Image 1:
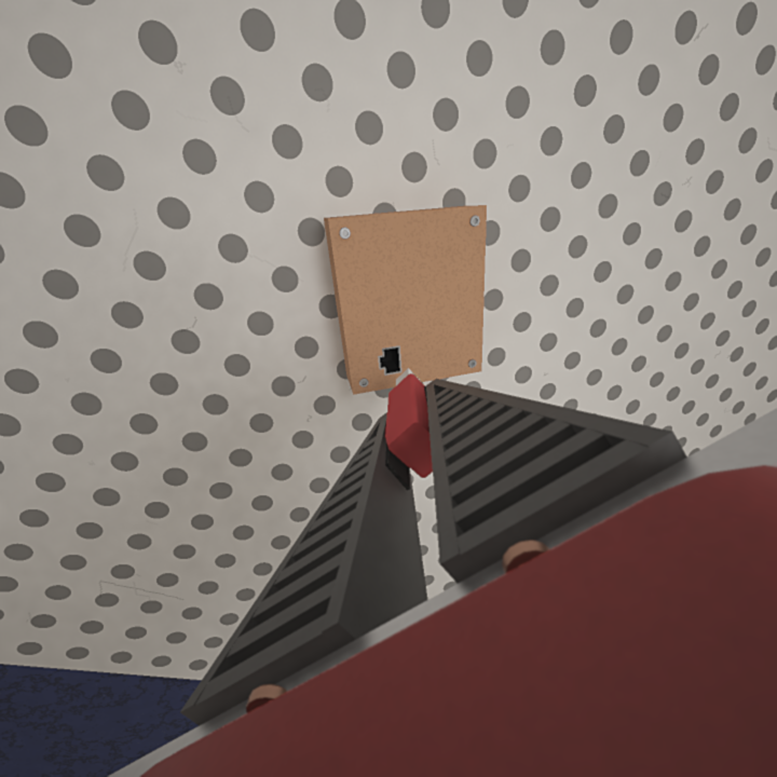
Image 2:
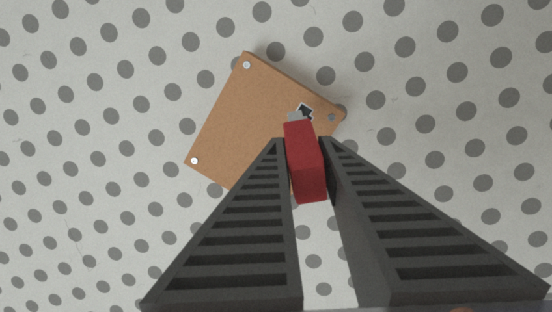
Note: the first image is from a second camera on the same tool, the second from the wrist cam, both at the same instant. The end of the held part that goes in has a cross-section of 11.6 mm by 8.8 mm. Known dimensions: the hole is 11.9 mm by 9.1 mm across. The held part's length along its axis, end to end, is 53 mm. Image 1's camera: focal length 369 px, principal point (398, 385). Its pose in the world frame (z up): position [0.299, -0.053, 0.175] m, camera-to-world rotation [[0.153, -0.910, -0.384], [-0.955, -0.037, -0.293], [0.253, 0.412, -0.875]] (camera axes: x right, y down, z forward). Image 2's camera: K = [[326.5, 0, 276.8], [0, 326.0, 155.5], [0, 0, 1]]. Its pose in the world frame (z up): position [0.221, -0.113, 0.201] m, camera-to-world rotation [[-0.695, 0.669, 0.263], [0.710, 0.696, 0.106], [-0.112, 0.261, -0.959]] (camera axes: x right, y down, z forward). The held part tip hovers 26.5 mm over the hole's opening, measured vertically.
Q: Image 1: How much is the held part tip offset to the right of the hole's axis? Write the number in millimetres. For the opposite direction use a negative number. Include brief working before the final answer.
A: Tip at (412, 383), hole at (392, 360)
Gap along the axis ≈ 26.5 mm
Pushed straight in, it lands at (395, 360)
Its miss has a component of 3.6 px to the right
Scale that way ≈ 2.14 px/mm
Offset = 3.6 / 2.14 = 1.7 mm
=> 1.7
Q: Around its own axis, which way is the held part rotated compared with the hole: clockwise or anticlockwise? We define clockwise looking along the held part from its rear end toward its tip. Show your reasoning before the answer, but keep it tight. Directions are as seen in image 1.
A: Across its tip, its midline runs from (404, 391) to (420, 376)
Matched to the hole, that would run from (401, 384) to (423, 382)
So it's rolled about 40° anticlockwise
=> Anticlockwise
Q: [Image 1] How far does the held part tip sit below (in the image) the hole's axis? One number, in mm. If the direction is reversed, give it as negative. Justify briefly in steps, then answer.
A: Tip at (412, 383), hole at (392, 360)
Gap along the axis ≈ 26.5 mm
Pushed straight in, it lands at (395, 360)
Its miss has a component of 0.3 px toward the top of the picture
Scale that way ≈ 2.05 px/mm
Offset = 0.3 / 2.05 = 0.1 mm
=> -0.1
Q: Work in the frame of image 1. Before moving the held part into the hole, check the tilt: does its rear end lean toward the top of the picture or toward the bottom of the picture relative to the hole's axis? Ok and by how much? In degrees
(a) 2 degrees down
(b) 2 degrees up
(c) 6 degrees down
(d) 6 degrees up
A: d
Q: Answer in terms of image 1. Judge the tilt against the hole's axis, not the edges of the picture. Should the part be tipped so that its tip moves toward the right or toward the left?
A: Its tip should move toward the left.
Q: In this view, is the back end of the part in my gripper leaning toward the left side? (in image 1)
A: Yes
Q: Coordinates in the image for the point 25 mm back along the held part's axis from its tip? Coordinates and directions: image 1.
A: (415, 408)
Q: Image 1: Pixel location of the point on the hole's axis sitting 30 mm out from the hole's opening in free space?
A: (410, 388)
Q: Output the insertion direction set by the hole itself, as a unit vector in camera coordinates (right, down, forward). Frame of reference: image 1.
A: [-0.25, -0.41, 0.88]
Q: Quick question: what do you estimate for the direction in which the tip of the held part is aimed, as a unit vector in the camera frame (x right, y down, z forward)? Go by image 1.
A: [0.00, -0.33, 0.94]
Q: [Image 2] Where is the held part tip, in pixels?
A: (295, 122)
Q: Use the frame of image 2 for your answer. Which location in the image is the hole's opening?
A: (301, 116)
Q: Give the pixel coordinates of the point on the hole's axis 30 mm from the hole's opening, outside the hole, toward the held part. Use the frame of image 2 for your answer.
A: (298, 125)
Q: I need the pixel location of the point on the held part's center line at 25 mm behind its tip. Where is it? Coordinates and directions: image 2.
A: (301, 146)
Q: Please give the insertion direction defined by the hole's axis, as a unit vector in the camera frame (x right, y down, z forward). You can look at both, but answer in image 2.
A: [0.11, -0.26, 0.96]
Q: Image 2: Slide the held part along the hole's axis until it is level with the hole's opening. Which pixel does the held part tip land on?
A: (298, 114)
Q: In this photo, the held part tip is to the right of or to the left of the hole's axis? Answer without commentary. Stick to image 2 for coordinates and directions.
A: Left
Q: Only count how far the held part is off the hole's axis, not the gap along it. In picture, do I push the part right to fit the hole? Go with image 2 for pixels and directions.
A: Yes
